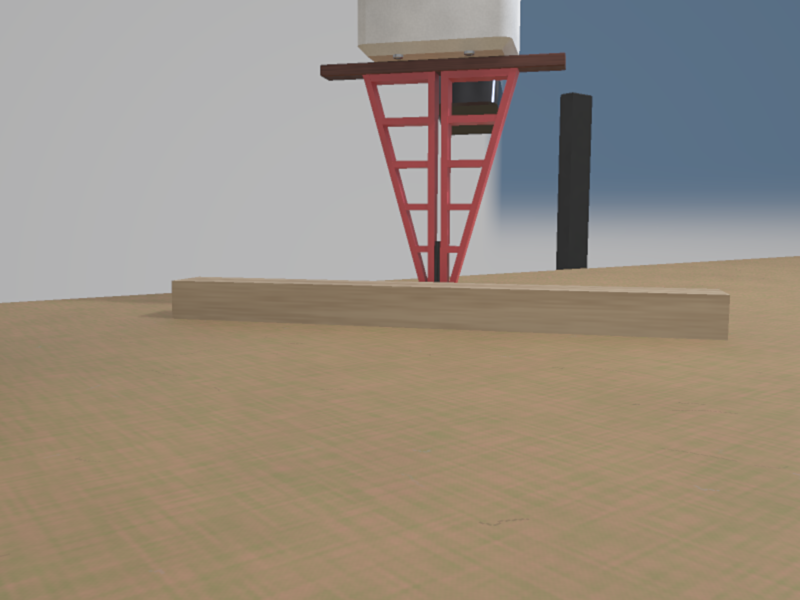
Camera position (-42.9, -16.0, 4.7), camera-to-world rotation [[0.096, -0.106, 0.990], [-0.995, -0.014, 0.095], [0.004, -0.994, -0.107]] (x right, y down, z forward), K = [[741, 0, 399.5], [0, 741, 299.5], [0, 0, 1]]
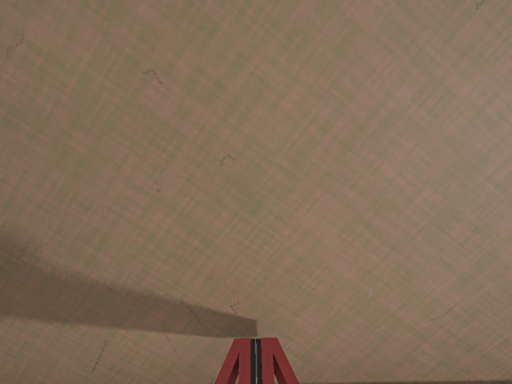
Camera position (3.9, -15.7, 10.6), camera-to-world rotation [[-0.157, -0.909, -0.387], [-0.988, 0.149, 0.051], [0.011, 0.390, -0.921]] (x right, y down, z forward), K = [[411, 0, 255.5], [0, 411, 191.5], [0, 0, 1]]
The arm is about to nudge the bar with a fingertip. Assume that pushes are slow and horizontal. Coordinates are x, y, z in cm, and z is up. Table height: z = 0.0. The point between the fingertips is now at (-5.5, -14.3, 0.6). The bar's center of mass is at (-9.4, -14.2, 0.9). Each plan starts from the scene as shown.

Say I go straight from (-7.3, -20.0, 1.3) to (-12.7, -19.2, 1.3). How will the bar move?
It slides, and turns clockwise by about 20° (seen from above).

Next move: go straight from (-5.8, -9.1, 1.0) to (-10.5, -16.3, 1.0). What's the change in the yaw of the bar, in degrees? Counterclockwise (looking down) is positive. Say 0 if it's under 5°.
0

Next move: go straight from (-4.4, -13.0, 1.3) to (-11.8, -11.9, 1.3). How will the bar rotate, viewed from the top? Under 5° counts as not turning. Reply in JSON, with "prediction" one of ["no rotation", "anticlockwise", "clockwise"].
{"prediction": "anticlockwise"}

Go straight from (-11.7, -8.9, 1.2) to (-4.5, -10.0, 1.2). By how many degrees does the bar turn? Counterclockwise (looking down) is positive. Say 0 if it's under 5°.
-26

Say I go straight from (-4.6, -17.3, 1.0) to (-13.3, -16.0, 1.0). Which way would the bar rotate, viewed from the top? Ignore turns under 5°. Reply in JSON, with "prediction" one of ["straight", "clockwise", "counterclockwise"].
{"prediction": "clockwise"}
